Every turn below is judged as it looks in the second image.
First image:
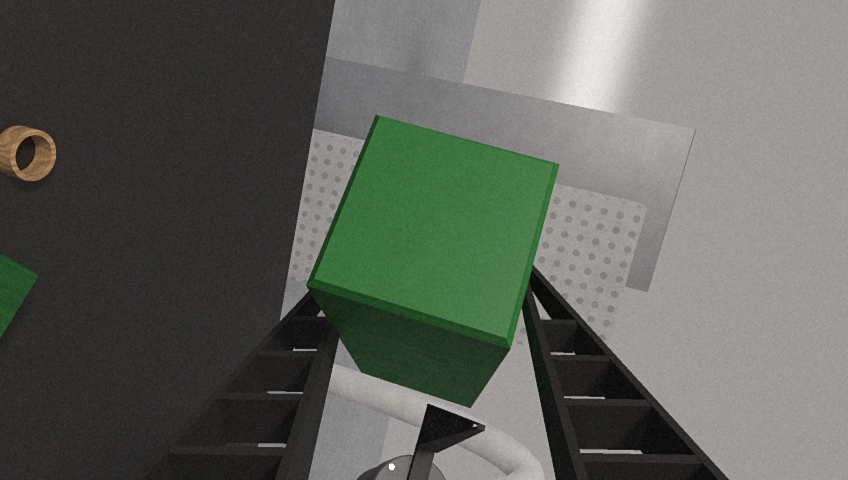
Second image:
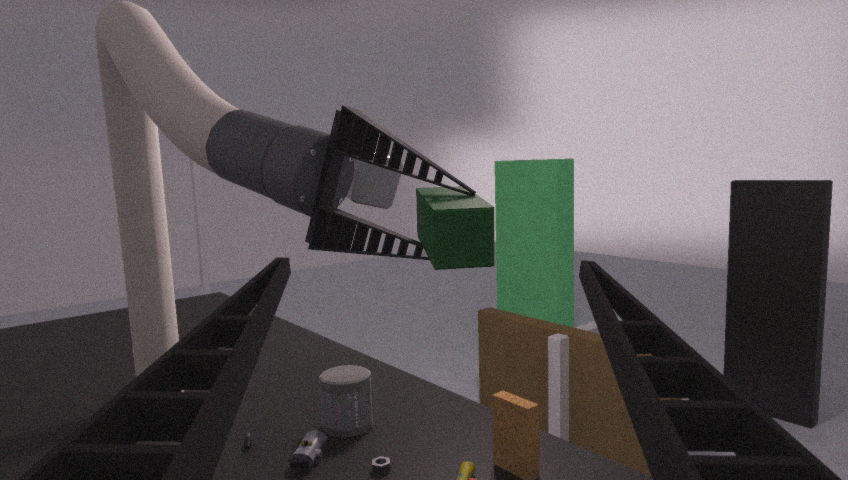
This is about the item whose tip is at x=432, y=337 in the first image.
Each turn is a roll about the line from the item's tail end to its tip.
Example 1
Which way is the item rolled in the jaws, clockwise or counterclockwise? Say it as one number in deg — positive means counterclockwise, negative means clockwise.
+17

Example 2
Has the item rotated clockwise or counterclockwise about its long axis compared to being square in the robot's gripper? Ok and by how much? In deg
counterclockwise, 17°
